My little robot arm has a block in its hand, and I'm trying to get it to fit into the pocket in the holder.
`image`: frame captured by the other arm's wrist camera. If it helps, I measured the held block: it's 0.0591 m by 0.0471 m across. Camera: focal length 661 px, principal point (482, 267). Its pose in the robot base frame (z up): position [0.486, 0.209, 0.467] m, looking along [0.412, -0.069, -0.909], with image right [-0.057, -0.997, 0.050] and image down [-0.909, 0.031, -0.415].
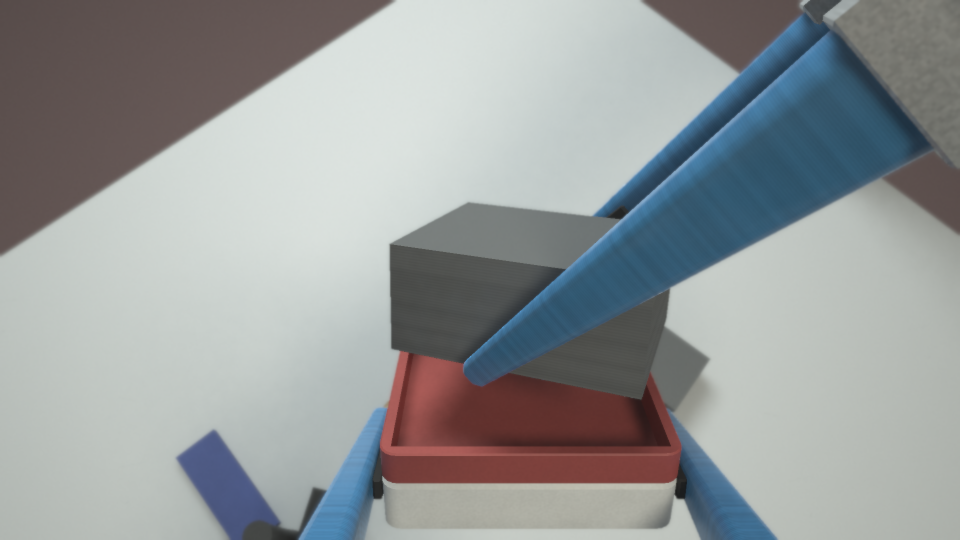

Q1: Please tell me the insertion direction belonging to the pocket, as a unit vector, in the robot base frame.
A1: [-0.66, 0.00, -0.75]

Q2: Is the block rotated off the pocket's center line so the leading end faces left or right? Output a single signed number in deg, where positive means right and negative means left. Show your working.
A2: Leading end at (537, 333)
20 mm back along its center line: (542, 258)
If it were straight, that would be at (540, 261)
The difference has a component of 1.5 px right
At about 4.1 px/mm, that's 1.5 / 4.1 = 0.4 mm
Its back end leans asin(0.4 / 20) = 1° that way, so its leading end points left
Answer: -1

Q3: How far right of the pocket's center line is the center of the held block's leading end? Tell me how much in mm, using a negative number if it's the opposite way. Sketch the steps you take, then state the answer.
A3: Leading end at (537, 333), pocket at (524, 381)
Gap along the axis ≈ 14.4 mm
Pushed straight in, it lands at (536, 380)
Its miss has a component of 11.7 px right
Scale that way ≈ 3.8 px/mm
Offset = 11.7 / 3.8 = 3.1 mm
Answer: +3.1

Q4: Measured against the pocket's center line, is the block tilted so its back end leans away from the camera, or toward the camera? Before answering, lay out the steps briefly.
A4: If it were straight, the block would be seen about 60° from end-on
It's seen about 66° from end-on
Its back end leans 66 - 60 = 6° away from the camera, so its leading end points toward the camera
Answer: away

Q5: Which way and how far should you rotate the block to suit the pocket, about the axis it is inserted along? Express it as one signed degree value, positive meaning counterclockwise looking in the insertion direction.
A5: +21°

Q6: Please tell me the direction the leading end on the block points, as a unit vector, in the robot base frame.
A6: [-0.73, 0.03, -0.68]

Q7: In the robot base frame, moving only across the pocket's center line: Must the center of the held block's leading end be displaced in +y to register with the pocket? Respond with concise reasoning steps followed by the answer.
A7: Move right ≈ -3.1 mm, along [-0.12, -0.99, 0.11]
Move away from the camera ≈ -0.8 mm, along [0.74, -0.16, -0.65]
y: -3.1 × -0.99 + -0.8 × -0.16 = 3.2 mm
Answer: yes

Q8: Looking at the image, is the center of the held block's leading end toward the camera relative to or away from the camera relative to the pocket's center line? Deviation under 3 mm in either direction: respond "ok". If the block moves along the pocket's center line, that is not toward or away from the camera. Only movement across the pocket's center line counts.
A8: ok

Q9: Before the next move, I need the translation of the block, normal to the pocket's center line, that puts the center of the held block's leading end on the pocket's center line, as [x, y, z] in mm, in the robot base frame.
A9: [-0.2, 3.2, 0.2]
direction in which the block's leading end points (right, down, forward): [-0.03, 0.95, 0.32]
